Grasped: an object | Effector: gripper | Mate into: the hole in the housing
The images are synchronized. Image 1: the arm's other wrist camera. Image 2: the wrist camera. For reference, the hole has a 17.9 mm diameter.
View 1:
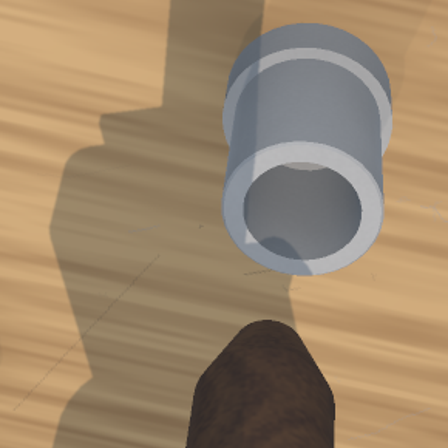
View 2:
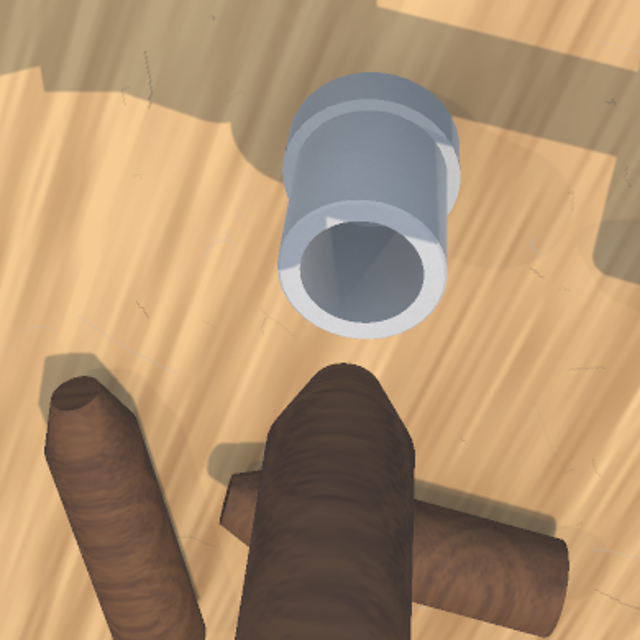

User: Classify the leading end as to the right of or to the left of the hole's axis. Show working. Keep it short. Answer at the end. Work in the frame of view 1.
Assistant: Leading end at (268, 347), hole at (302, 211)
Gap along the axis ≈ 29.2 mm
Pushed straight in, it lands at (279, 215)
Its miss has a component of 22.6 px to the left
Scale that way ≈ 6.65 px/mm
Offset = 22.6 / 6.65 = 3.4 mm
Final answer: Left
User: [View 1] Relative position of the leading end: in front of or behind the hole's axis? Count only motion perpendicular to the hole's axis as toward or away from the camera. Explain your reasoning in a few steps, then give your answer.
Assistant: View 1: leading end at (268, 347), hole at (302, 211)
View 2: leading end at (345, 391), hole at (361, 273)
Let g be the gap along the axis, d the offset away from view 1's camera, and s the offset to the right in view 1
s ≈ -3.4 mm
In view 1 it looks 17.7 mm out along the axis: 0.58 g + 0.81 d + 0.01 s = 17.7
In view 2 it looks -0.6 mm across the axis (right is positive): -0.99 d - 0.11 s = -0.6
Solving: g = 29.2 mm, d = 1.0 mm
Final answer: Behind
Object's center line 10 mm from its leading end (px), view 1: (264, 401)
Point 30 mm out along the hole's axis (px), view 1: (294, 347)
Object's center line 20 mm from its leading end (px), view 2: (334, 514)
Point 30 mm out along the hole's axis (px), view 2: (347, 418)
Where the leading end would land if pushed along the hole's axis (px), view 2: (359, 252)
